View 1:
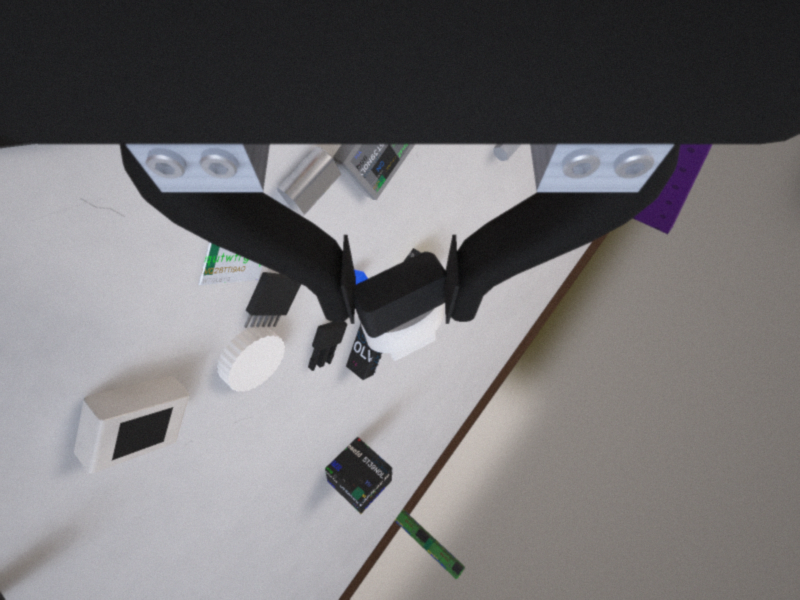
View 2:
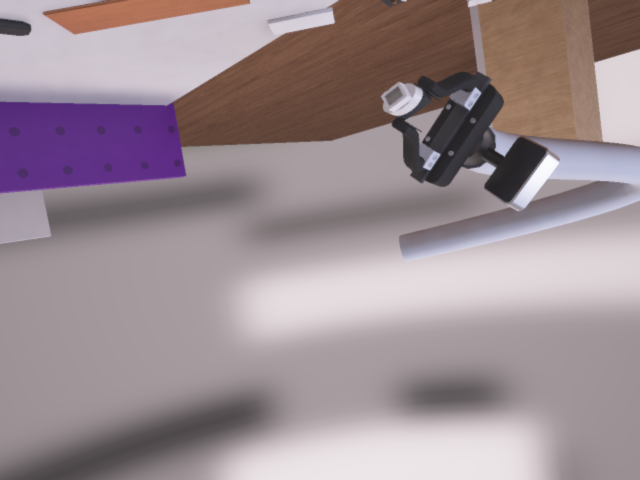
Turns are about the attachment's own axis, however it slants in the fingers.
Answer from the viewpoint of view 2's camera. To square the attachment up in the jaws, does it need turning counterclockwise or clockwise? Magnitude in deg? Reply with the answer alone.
Counterclockwise, 27 deg
